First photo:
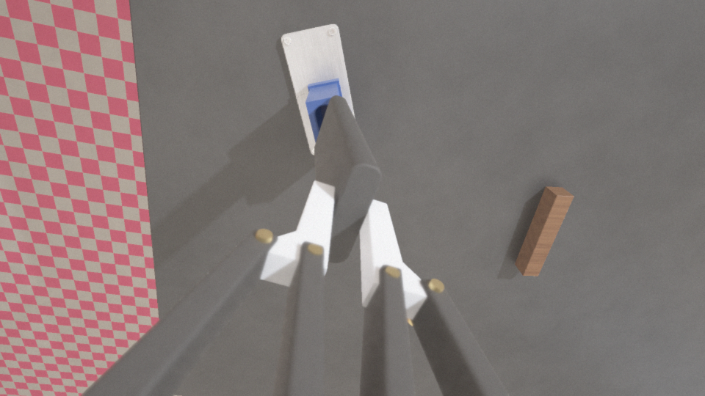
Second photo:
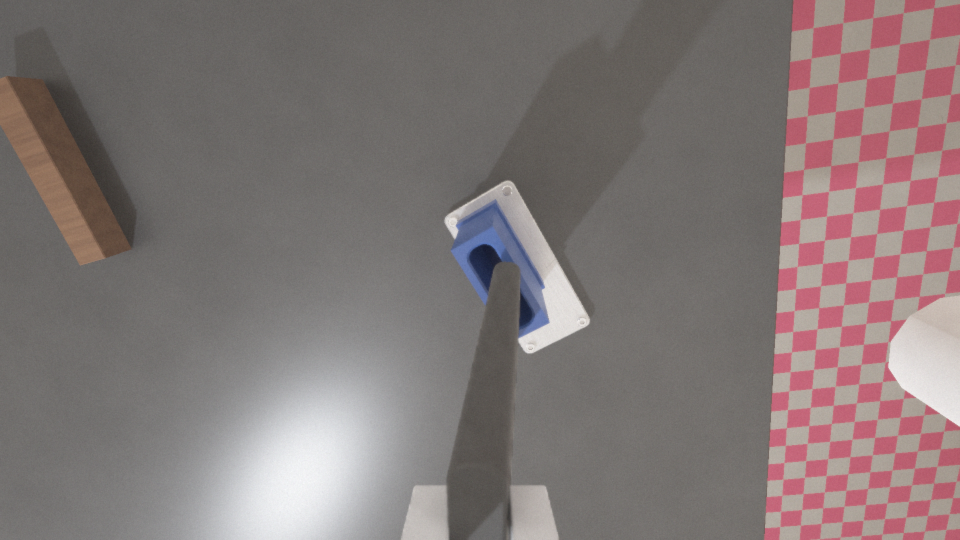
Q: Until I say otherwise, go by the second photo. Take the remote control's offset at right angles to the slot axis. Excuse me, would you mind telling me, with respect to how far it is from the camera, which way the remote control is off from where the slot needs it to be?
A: Too far from the camera
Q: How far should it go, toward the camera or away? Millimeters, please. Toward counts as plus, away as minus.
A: +9 mm
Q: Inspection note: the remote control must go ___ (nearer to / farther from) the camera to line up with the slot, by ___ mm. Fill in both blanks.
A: Nearer to, 9 mm
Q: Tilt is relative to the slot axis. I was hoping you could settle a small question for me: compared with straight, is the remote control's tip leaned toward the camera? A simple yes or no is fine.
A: Yes
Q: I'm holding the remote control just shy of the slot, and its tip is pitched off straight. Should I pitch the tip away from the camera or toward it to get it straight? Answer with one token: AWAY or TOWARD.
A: AWAY
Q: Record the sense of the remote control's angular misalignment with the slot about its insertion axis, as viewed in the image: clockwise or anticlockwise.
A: clockwise
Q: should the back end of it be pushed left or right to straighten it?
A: right
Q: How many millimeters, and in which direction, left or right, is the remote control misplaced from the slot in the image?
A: 2 mm, right
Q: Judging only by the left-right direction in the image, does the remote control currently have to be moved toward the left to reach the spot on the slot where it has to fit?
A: Yes
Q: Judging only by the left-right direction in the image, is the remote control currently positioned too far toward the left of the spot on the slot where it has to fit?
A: No
